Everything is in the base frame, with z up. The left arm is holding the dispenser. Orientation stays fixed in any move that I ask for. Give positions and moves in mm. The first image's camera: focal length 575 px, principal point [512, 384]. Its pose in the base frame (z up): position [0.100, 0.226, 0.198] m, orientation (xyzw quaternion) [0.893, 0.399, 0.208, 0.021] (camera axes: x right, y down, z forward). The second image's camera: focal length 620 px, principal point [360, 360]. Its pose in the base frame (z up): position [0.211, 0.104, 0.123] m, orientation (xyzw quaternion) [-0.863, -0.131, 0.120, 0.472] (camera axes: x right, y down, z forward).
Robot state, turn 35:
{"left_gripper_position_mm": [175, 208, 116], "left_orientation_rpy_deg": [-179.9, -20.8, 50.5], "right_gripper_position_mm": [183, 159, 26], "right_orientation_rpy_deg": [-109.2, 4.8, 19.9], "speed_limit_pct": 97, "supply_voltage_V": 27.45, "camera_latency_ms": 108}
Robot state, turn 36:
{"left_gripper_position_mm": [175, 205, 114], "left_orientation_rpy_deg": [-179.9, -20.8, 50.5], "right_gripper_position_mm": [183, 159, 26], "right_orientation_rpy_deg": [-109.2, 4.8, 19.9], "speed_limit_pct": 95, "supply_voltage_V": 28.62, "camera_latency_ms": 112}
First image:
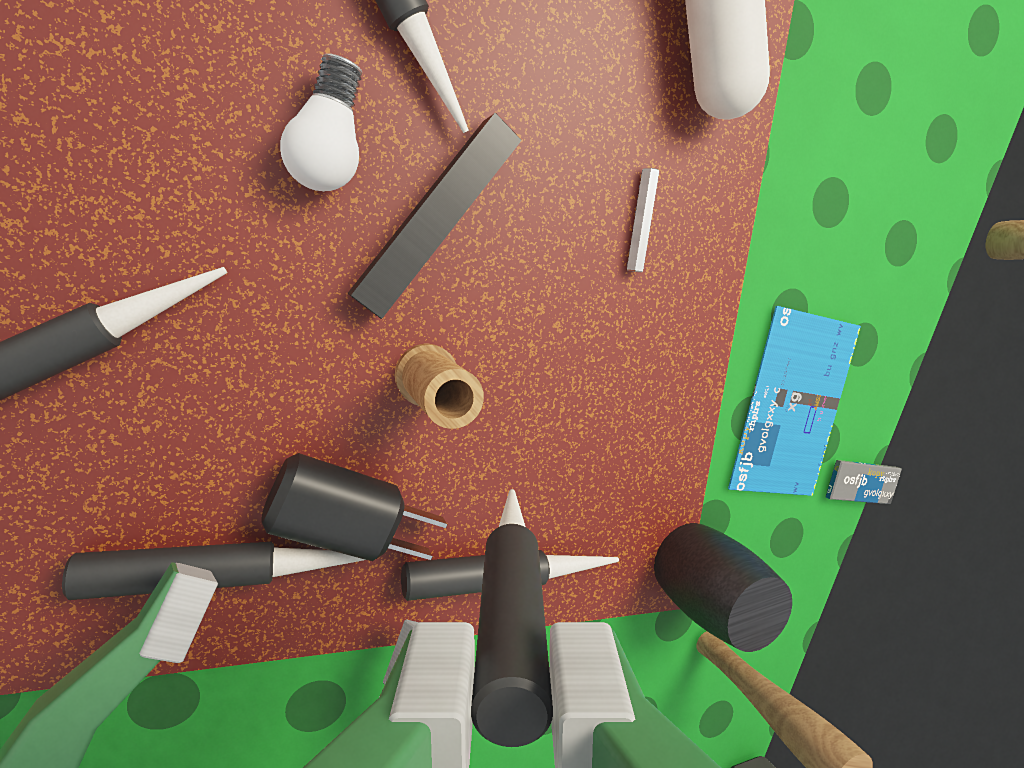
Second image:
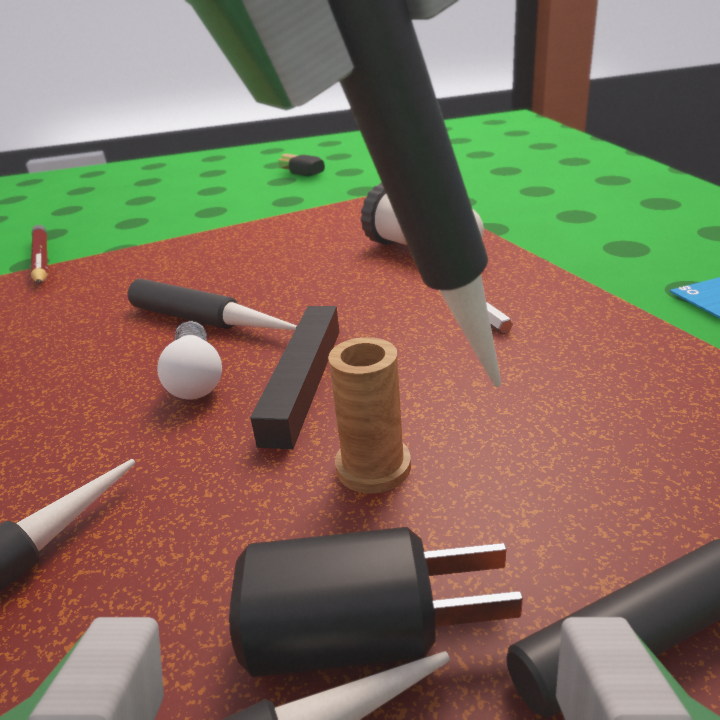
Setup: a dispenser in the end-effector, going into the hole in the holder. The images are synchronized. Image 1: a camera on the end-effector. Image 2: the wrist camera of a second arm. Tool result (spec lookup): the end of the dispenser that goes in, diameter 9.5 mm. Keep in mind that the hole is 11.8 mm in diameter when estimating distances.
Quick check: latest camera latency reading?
112 ms

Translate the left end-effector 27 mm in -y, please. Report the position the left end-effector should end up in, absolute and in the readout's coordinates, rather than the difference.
[175, 178, 114]

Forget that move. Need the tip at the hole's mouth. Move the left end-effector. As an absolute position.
[139, 211, 114]

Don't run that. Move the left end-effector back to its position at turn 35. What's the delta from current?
[0, 3, 2]
